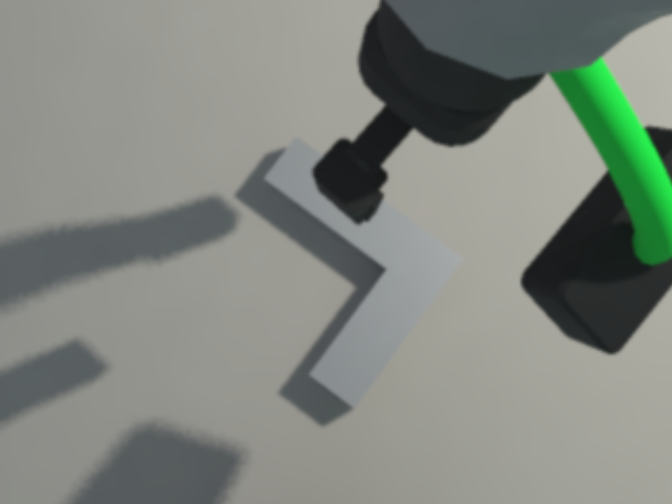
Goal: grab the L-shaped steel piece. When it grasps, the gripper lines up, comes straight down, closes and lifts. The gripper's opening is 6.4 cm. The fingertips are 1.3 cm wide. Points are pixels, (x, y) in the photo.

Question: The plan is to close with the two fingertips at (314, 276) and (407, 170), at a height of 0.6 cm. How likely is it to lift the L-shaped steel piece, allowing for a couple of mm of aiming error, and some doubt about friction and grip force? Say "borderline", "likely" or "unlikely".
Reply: likely
